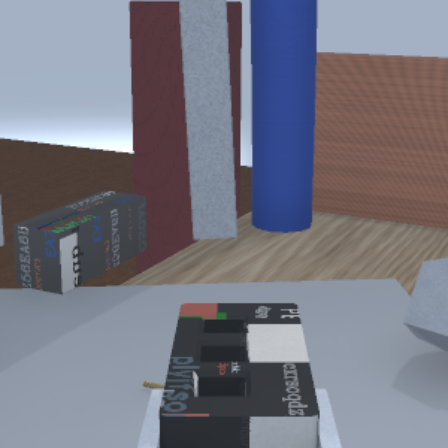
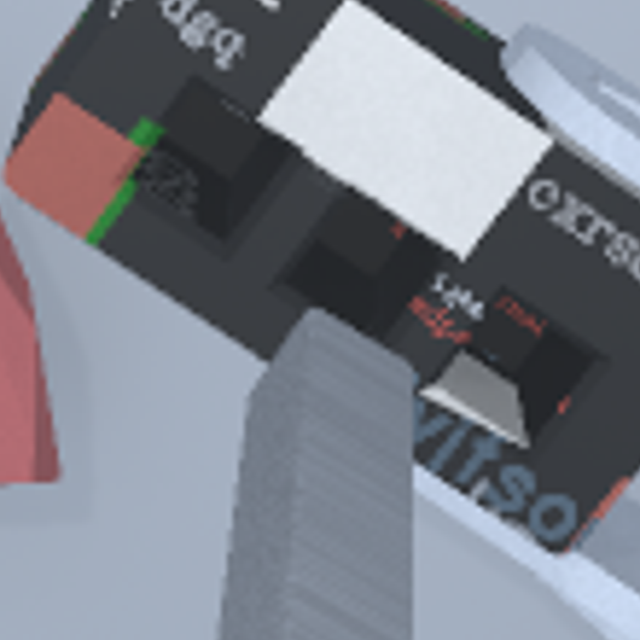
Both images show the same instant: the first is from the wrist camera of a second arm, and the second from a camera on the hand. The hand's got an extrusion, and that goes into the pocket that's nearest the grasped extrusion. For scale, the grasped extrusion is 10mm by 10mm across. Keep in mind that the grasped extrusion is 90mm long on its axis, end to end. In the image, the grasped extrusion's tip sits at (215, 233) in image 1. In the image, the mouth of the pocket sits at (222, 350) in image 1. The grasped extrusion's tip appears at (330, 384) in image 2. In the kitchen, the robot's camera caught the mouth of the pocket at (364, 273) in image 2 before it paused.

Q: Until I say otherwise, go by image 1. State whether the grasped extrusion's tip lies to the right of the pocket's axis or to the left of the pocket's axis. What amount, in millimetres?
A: left, 2 mm
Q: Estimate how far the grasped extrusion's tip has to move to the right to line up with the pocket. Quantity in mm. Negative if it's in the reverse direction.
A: 2
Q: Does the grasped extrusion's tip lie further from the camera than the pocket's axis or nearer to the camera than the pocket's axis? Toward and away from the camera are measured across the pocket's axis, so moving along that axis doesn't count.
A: further
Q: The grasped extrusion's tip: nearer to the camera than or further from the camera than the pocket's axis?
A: further
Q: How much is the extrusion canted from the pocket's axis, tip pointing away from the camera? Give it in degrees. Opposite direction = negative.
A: 0
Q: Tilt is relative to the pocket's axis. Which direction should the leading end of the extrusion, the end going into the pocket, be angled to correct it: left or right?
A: left
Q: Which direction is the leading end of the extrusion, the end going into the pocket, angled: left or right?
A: right
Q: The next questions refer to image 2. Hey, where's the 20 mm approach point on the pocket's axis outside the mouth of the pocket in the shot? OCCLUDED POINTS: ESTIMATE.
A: (369, 352)
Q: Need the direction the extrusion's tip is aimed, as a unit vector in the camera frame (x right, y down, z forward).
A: [0.00, -0.25, 0.97]
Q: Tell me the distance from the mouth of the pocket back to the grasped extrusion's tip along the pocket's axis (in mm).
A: 28 mm
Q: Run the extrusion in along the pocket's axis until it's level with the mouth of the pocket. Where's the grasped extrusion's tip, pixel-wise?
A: (327, 270)
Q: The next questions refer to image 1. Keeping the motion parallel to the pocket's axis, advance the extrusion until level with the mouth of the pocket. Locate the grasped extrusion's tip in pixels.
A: (215, 345)
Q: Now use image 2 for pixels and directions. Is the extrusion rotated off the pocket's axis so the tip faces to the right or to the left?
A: right
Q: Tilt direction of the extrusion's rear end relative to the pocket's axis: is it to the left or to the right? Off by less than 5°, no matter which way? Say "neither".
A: neither
